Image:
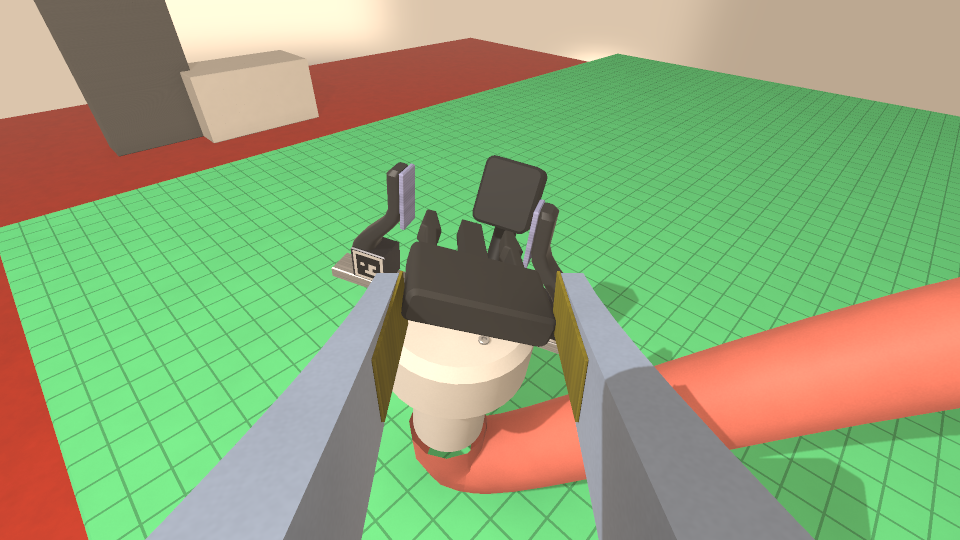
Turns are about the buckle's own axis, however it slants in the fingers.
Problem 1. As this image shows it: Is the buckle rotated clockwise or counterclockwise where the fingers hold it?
clockwise
